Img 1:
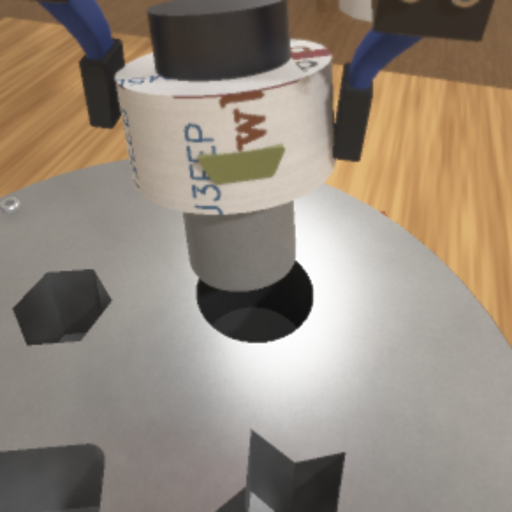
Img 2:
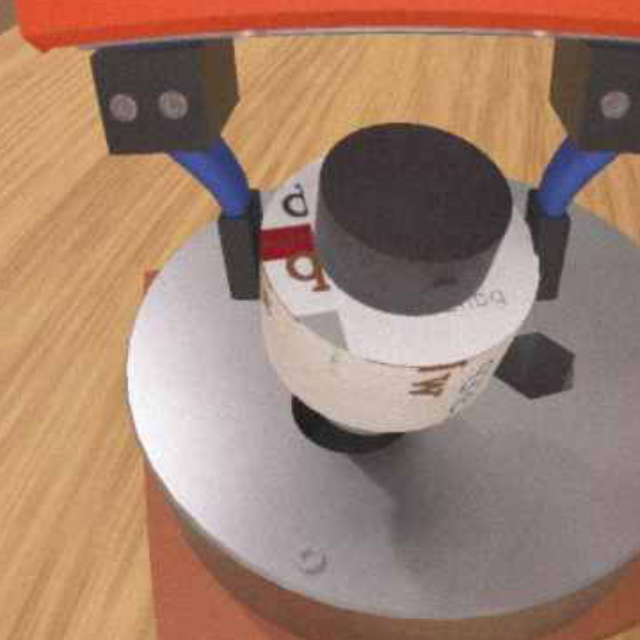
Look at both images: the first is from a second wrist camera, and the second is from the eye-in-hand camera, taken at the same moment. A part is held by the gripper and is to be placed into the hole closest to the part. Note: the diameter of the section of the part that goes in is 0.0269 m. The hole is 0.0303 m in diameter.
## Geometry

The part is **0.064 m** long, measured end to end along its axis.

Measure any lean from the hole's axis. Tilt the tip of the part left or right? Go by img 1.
Left

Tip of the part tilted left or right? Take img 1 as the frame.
Right

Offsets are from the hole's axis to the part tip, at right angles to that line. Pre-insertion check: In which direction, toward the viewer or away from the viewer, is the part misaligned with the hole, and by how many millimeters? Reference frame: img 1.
Away from the viewer, 2.1 mm

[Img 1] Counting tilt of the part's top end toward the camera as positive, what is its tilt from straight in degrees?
-12°

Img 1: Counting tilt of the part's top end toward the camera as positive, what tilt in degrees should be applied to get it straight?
12°

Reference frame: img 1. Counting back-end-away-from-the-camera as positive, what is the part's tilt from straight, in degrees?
12 degrees

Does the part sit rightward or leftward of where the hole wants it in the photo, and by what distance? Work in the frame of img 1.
Leftward, 2.9 mm

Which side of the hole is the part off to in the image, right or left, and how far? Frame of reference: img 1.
Left, 2.9 mm

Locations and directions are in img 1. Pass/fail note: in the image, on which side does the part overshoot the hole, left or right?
Left
